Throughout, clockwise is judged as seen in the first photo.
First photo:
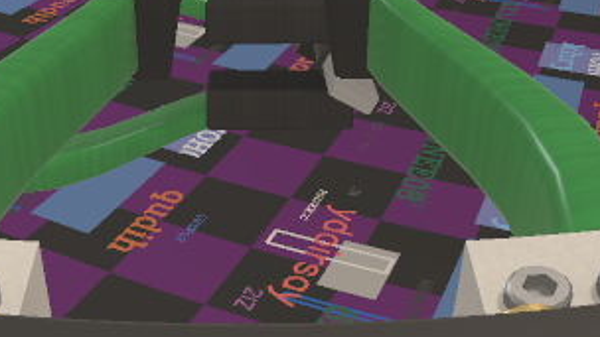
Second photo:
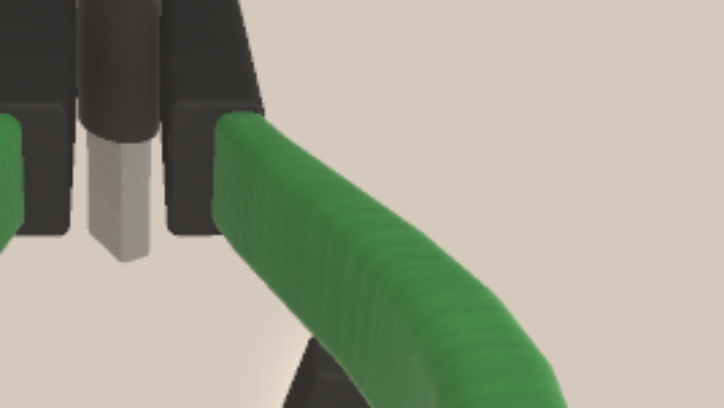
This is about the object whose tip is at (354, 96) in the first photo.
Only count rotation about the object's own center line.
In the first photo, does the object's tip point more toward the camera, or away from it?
toward
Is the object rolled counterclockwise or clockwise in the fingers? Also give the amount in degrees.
clockwise, 29.6°
